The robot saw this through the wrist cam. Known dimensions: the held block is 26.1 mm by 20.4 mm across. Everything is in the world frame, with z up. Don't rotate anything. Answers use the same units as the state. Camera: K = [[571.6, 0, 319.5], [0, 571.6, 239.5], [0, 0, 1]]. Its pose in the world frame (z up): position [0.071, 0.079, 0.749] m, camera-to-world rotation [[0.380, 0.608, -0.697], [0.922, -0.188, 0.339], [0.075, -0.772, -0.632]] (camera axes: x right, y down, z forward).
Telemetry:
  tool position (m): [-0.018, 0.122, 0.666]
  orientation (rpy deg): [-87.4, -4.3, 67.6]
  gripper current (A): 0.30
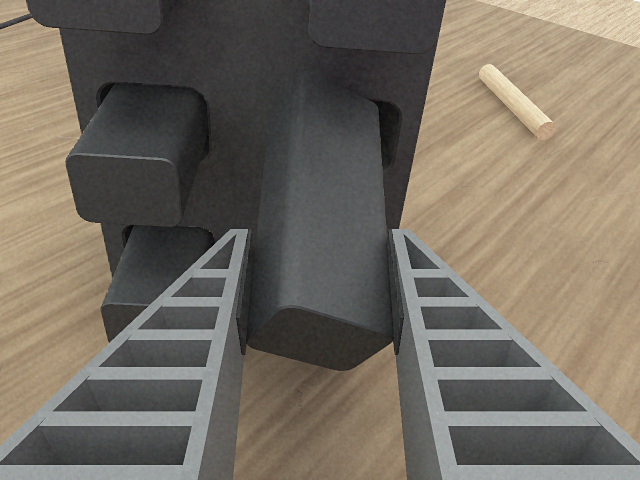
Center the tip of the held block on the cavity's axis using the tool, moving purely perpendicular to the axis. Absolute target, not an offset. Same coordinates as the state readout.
[-0.015, 0.129, 0.657]
